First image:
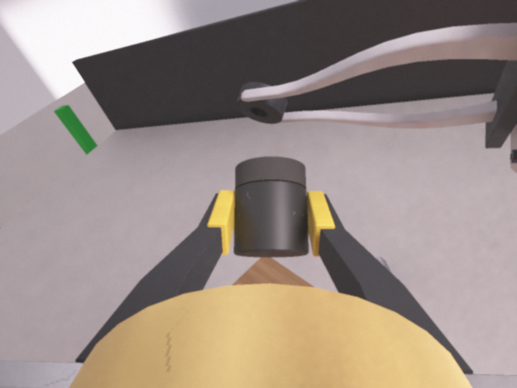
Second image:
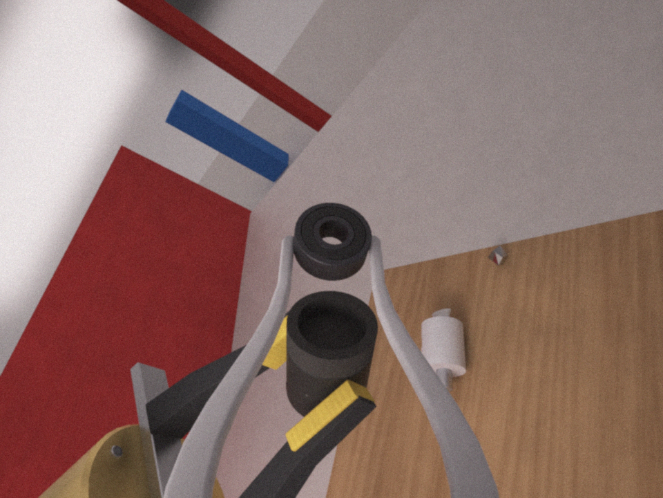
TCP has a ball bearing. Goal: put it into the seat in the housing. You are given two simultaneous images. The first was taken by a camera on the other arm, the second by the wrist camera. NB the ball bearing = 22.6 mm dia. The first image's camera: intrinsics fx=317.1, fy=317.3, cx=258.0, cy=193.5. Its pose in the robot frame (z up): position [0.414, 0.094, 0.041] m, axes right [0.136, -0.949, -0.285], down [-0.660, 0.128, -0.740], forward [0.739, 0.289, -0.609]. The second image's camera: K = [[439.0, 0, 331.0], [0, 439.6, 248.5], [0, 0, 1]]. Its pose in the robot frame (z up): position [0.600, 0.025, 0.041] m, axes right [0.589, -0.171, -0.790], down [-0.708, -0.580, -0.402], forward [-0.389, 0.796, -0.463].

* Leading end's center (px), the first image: [259, 112]
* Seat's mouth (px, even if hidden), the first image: [270, 169]
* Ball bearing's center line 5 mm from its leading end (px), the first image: [262, 102]
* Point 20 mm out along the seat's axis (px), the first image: [269, 128]
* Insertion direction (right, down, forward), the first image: [0.00, 0.96, -0.27]
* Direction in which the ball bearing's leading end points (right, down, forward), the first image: [-0.30, 0.94, -0.16]
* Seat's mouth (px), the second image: [332, 322]
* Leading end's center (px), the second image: [330, 248]
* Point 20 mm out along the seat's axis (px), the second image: [336, 278]
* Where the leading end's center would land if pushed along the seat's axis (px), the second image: [325, 313]
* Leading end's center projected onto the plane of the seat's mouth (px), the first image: [259, 169]
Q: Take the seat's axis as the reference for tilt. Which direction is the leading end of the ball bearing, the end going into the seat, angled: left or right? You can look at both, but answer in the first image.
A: left
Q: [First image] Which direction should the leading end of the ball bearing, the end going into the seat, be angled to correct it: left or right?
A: right
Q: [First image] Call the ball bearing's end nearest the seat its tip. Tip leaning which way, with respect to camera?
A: Away from the camera.
